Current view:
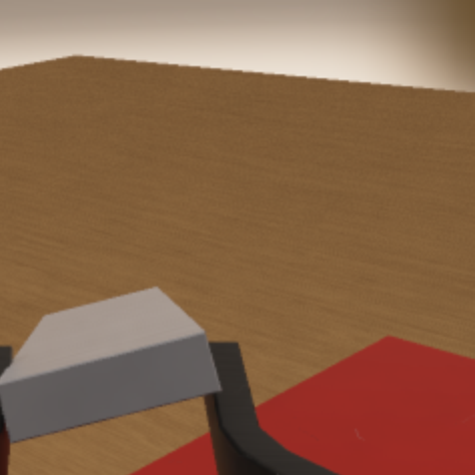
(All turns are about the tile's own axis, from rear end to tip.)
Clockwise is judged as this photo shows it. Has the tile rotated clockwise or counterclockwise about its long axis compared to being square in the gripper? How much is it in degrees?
Counterclockwise, 12.8°

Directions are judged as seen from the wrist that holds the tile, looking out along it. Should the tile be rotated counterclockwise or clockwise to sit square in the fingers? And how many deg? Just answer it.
Clockwise, 12.8°

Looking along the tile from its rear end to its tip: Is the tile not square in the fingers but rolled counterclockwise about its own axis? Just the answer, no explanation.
Yes

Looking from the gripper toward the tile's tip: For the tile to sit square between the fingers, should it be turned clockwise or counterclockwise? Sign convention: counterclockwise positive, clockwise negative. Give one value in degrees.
-12.8
